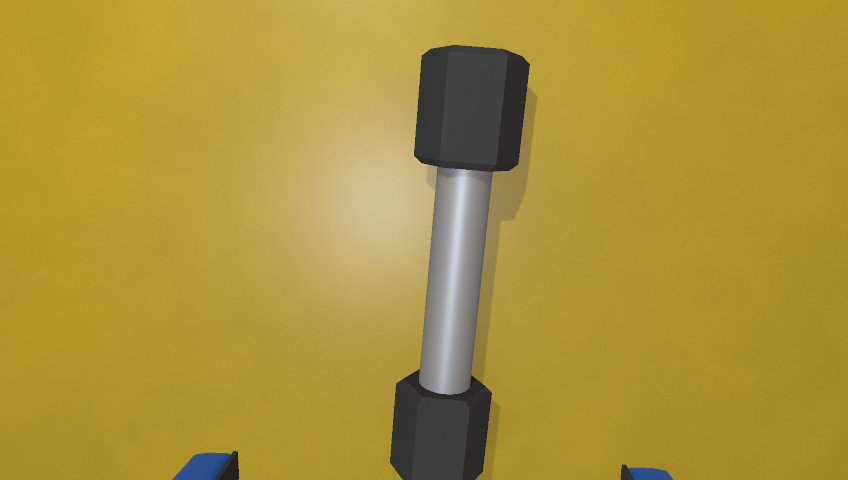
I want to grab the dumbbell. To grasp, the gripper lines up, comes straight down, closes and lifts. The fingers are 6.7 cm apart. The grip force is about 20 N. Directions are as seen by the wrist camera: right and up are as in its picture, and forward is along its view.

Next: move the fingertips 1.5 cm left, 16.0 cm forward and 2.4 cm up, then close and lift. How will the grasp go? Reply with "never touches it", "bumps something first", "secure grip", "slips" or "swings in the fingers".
bumps something first

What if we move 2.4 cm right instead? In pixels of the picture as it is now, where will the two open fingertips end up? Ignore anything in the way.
[372, 464] and [756, 478]

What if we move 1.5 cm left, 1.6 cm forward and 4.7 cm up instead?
[193, 205] and [520, 211]

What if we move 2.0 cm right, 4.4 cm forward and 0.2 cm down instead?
[375, 402] and [640, 410]
